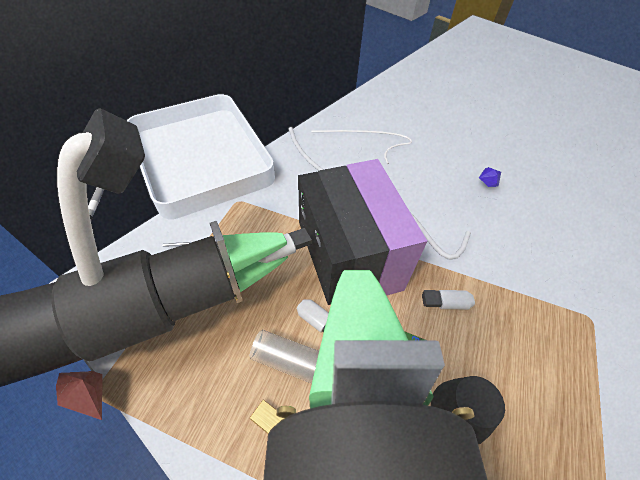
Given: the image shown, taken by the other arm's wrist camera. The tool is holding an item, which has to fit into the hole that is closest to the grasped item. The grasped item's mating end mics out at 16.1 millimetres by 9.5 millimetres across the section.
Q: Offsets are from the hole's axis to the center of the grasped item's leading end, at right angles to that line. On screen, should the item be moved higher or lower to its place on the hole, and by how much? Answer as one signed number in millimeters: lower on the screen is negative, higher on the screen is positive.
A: -3.8 mm
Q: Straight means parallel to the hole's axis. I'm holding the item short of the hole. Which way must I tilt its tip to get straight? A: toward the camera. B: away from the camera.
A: A
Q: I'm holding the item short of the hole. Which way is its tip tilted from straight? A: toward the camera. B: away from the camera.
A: B
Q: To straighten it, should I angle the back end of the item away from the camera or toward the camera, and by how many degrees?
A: Away from the camera, 5 degrees
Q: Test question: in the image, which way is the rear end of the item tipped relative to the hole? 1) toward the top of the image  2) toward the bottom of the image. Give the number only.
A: 2
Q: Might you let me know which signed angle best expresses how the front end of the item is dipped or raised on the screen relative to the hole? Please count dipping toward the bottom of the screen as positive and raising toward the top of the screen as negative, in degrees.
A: -6°
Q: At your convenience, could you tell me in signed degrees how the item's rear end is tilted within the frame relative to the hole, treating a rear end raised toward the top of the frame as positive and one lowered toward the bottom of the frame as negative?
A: -6°
